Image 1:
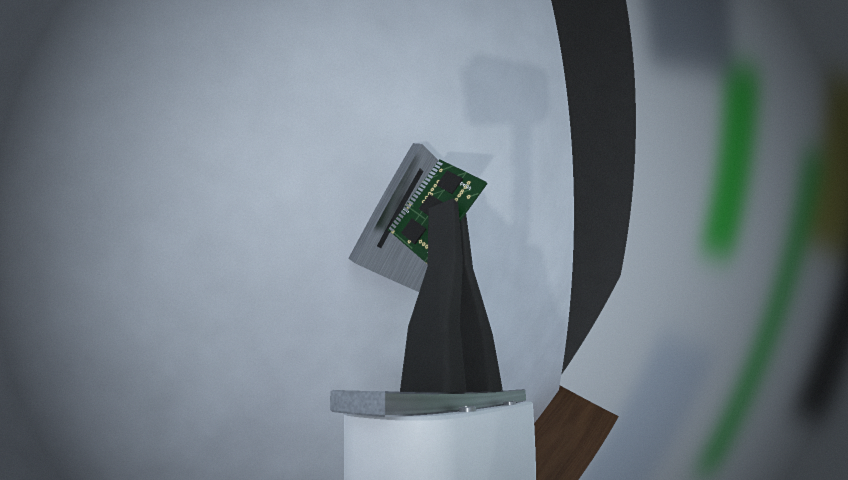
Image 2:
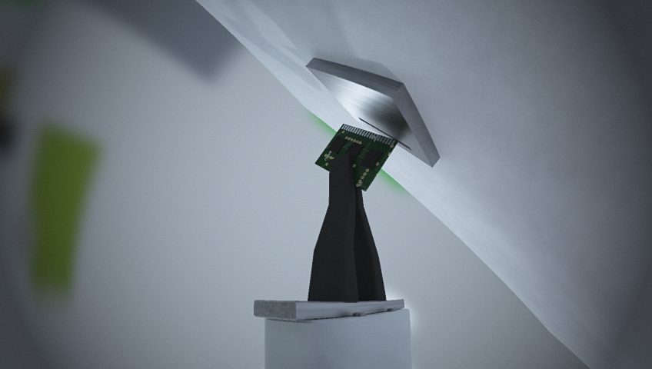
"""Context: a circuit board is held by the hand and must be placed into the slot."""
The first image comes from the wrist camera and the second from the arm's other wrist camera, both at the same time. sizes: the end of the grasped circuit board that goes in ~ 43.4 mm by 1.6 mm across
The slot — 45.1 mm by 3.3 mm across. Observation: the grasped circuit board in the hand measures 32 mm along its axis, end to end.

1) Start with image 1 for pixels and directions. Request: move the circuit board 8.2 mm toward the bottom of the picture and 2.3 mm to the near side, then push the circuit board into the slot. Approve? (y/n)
No. Swing the circuit board's tail end 12° toward the top of the picture, pivoting on its leading end. Then make that move, and slide it straight in.

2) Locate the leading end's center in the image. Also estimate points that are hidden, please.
[414, 194]

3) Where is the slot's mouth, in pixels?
[400, 207]

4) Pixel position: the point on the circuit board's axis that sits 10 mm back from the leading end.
[426, 202]

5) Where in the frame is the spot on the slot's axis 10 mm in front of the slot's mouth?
[413, 211]

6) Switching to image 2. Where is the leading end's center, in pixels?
[368, 131]

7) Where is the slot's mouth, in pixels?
[382, 131]

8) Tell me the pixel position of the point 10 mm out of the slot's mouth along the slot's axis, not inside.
[371, 144]

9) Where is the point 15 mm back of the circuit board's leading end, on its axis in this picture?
[354, 151]

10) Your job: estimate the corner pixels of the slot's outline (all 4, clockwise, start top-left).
[357, 116], [409, 147], [411, 150], [360, 119]

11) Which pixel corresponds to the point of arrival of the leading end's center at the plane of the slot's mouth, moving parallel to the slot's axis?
[372, 126]

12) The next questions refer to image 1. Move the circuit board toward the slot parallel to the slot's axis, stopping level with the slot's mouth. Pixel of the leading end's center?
[408, 193]

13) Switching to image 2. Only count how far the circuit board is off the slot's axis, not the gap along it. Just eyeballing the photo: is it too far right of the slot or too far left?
It's too far left.

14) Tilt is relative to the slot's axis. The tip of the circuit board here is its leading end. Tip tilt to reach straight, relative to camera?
10° toward the camera.
